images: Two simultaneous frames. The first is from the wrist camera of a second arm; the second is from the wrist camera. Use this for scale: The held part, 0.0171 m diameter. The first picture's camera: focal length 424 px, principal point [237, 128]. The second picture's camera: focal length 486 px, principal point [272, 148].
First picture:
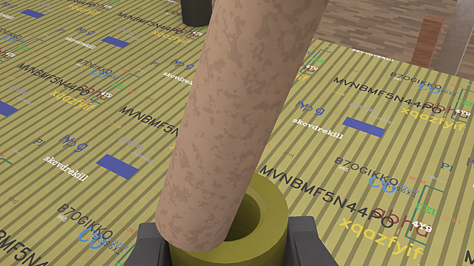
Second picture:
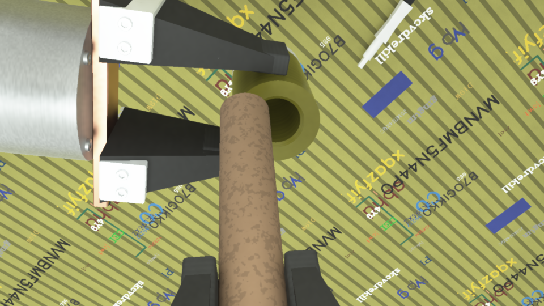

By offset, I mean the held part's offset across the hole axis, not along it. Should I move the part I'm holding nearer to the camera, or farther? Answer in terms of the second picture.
I should move it farther.
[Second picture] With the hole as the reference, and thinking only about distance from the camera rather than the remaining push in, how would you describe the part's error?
Closer to the camera than the target
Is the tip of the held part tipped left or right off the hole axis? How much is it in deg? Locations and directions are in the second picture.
right, 2.3 degrees
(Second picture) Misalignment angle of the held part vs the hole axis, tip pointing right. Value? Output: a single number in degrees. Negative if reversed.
2.3
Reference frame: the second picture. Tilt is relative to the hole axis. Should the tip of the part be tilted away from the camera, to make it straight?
Yes
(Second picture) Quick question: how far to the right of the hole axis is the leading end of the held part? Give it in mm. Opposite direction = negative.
-11.0
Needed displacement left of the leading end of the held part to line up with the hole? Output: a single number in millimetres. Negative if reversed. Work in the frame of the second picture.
-11.0
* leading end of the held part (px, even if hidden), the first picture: [190, 227]
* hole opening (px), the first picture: [226, 210]
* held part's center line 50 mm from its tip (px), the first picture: [260, 31]
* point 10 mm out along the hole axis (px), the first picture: [225, 184]
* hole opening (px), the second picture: [276, 122]
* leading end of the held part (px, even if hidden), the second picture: [244, 108]
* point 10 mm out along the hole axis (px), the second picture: [278, 133]
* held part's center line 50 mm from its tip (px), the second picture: [249, 224]
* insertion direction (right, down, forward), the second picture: [-0.08, -0.46, 0.88]
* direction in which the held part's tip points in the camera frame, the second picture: [-0.07, -0.71, 0.70]
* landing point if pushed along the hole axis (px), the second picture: [243, 97]
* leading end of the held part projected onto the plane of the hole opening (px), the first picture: [193, 254]
